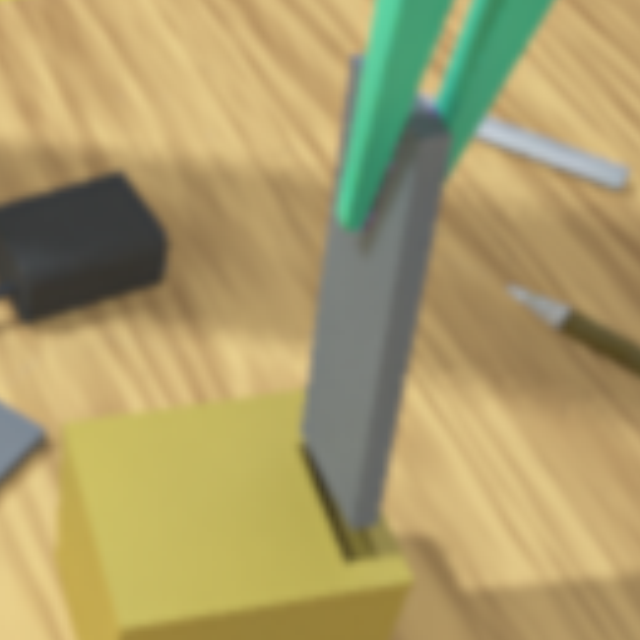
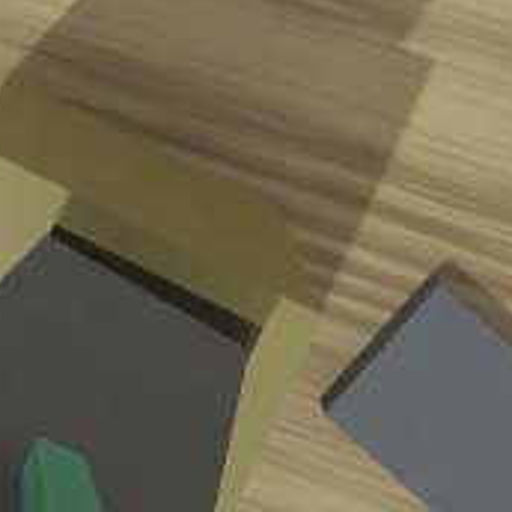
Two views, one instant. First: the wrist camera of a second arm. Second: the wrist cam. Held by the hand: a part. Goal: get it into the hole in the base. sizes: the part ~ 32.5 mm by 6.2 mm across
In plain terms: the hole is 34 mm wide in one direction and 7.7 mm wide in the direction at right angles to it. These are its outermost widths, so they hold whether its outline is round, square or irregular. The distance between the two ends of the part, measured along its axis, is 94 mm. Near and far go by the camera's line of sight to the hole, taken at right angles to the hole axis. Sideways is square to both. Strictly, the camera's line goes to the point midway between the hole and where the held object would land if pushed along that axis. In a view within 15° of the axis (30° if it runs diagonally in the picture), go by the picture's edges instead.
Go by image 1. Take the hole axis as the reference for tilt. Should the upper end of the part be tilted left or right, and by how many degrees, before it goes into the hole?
Right, 6 degrees
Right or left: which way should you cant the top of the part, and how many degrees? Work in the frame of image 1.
Right, 6 degrees
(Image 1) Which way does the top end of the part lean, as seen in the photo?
Left
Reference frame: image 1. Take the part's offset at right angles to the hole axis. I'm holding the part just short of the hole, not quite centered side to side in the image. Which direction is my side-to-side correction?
Rightward.
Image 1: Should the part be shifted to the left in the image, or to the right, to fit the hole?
It should be shifted to the right.
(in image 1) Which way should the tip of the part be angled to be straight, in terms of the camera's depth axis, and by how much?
Away from the camera, 9°
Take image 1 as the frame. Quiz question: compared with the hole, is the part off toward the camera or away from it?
Away from it
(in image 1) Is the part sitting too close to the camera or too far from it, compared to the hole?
Too far
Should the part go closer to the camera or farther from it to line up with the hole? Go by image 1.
Closer
